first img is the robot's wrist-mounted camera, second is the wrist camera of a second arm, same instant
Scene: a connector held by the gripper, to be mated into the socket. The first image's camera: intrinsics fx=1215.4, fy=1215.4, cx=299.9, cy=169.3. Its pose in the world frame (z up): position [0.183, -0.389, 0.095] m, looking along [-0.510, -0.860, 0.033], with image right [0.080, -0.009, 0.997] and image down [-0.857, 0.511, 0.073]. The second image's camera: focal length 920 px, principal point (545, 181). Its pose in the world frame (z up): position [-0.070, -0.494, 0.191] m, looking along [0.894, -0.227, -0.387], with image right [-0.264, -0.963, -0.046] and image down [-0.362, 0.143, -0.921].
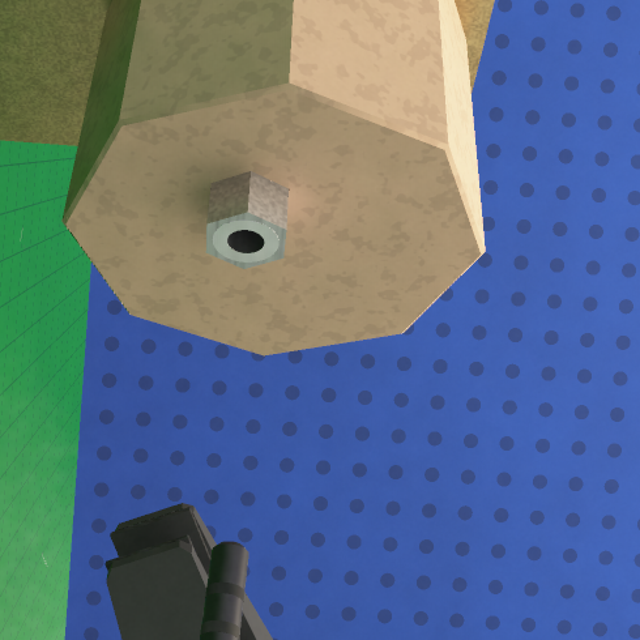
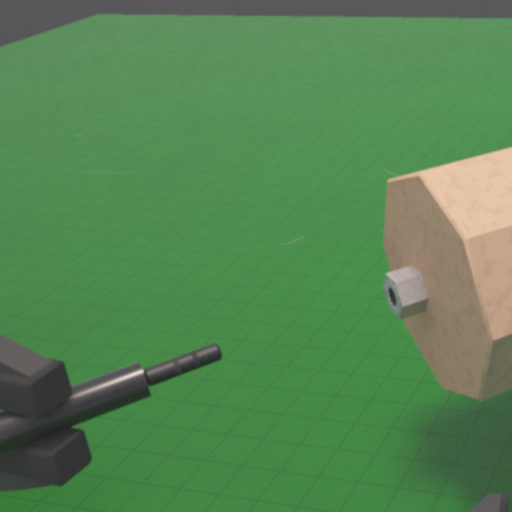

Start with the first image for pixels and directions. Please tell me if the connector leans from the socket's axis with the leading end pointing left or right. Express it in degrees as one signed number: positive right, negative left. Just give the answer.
3
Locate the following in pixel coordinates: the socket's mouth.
(245, 241)
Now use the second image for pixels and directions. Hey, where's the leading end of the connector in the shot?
(220, 350)
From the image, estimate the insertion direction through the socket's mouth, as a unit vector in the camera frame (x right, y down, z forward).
[0.84, -0.24, 0.48]
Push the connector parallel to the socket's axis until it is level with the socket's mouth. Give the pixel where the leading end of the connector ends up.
(393, 294)
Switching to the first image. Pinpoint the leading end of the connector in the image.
(231, 546)
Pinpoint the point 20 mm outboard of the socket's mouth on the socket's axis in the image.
(233, 393)
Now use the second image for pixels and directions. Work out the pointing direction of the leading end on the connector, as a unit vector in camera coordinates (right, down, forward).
[0.84, -0.29, 0.46]
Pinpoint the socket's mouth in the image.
(392, 296)
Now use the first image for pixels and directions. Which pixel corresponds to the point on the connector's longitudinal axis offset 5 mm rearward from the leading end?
(224, 598)
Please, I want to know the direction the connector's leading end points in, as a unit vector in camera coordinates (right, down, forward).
[0.08, -0.74, 0.67]
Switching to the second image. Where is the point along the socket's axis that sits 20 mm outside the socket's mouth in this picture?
(301, 326)
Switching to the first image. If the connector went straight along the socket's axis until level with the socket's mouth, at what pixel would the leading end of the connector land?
(253, 245)
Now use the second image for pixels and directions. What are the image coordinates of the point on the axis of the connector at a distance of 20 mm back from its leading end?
(111, 391)
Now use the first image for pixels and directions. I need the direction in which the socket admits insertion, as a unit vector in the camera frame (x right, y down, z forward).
[0.03, -0.74, 0.67]
